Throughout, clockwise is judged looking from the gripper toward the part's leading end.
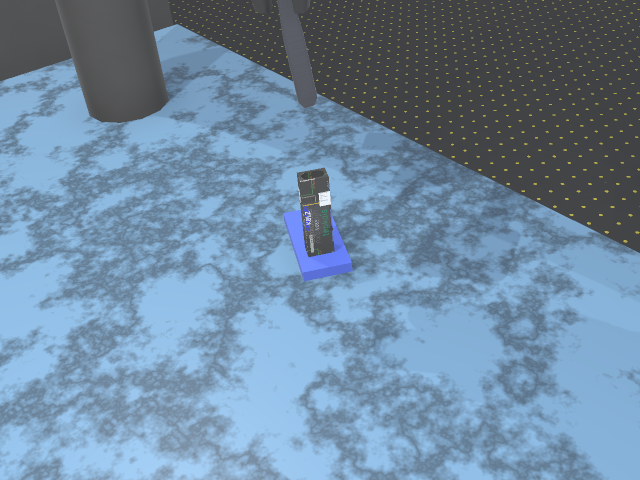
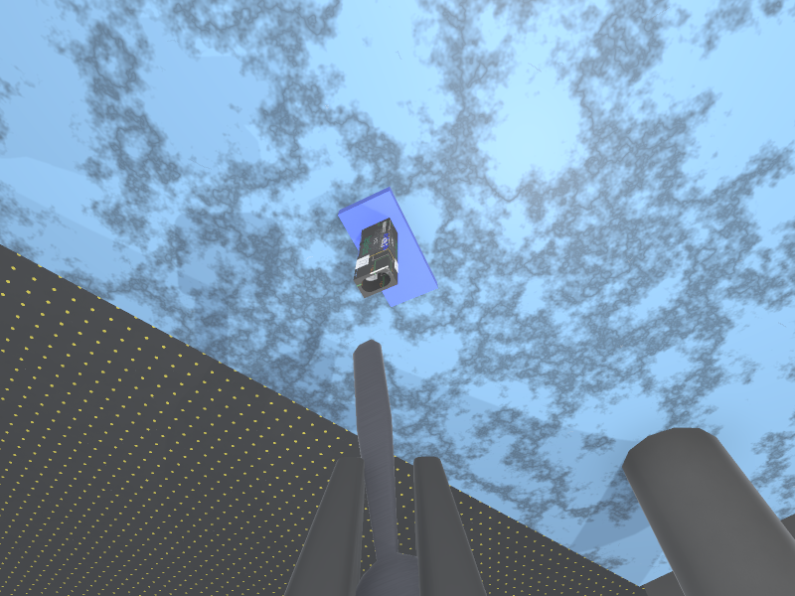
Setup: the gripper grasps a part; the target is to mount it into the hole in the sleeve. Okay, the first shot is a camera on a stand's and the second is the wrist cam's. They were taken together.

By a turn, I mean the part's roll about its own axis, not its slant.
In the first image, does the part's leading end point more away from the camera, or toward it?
Away
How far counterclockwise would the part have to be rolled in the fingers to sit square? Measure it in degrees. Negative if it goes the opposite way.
-26
